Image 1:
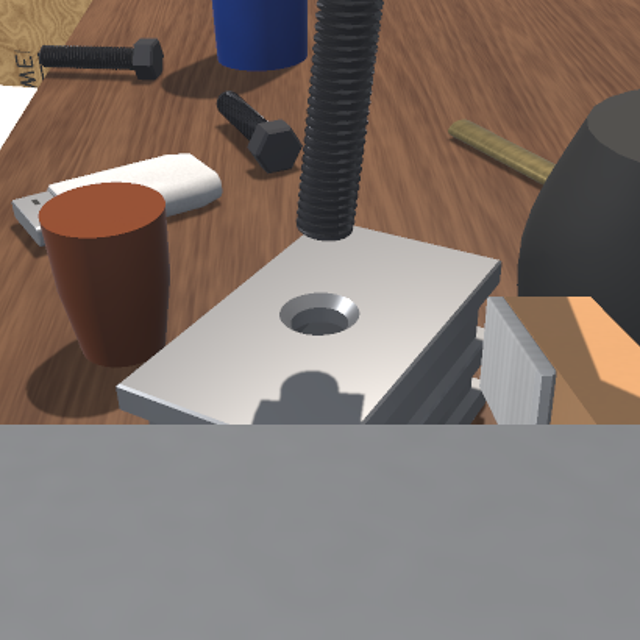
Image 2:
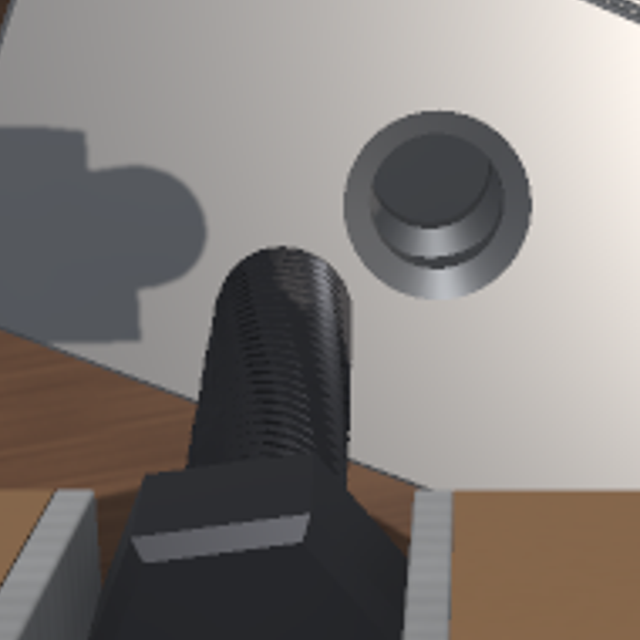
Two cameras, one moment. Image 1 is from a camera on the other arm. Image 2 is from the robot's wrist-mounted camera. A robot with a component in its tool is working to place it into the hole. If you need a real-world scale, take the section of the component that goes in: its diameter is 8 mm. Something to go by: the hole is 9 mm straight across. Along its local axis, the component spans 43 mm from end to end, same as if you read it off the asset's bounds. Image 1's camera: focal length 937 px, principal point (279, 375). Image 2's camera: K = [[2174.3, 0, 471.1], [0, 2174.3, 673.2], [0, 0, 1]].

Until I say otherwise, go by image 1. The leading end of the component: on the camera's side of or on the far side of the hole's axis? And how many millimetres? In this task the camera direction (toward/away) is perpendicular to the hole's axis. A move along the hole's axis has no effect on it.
camera's side, 9.9 mm
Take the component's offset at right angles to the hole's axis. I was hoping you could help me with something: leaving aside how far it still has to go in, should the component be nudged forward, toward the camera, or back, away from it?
back
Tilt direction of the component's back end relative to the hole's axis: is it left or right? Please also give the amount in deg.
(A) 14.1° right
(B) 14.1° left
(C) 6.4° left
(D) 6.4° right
D
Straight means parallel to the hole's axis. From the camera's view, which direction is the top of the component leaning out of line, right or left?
Right
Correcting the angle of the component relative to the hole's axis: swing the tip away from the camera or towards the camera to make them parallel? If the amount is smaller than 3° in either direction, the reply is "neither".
neither
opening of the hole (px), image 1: (319, 313)
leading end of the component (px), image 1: (324, 228)
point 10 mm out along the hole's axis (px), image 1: (318, 256)
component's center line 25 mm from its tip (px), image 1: (345, 40)
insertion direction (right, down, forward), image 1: [0.04, 0.81, 0.58]
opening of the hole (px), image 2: (437, 206)
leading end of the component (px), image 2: (284, 309)
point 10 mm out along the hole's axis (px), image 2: (443, 236)
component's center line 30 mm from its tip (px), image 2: (261, 530)
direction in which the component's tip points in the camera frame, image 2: [-0.04, -0.48, 0.87]
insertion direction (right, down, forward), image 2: [-0.05, -0.38, 0.92]
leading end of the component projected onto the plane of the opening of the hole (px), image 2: (292, 241)
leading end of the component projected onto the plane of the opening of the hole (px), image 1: (326, 348)
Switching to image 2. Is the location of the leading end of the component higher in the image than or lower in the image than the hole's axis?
lower
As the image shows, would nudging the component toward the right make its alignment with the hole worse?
No
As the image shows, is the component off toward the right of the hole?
No
